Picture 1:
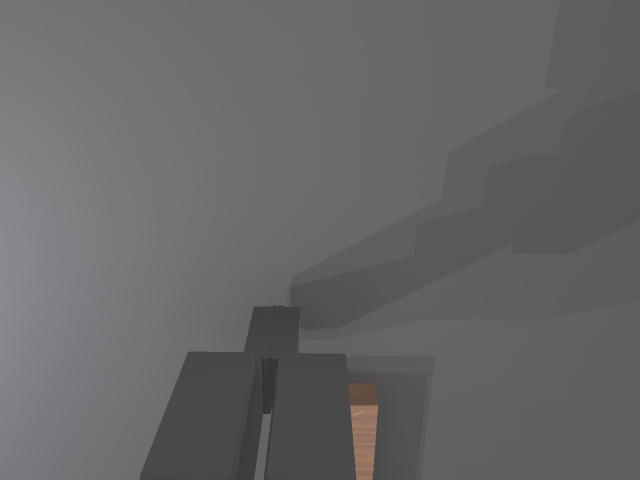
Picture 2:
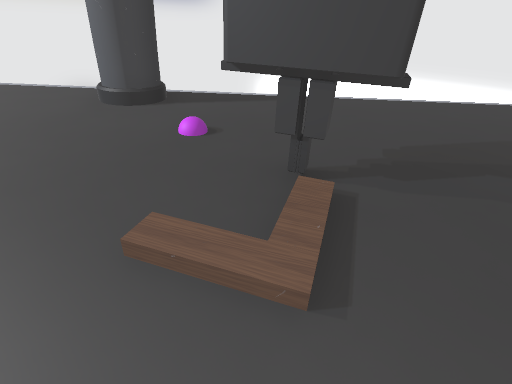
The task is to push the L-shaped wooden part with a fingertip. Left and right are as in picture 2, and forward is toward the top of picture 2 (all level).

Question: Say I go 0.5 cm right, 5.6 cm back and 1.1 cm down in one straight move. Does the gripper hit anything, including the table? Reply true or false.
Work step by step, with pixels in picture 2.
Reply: Path of the gripper's tip: (297, 168) to (314, 224)
Height above the table: 0.5 cm to -0.6 cm
After 1.5 cm, a finger hits the L-shaped wooden part at (297, 185).
Answer: true
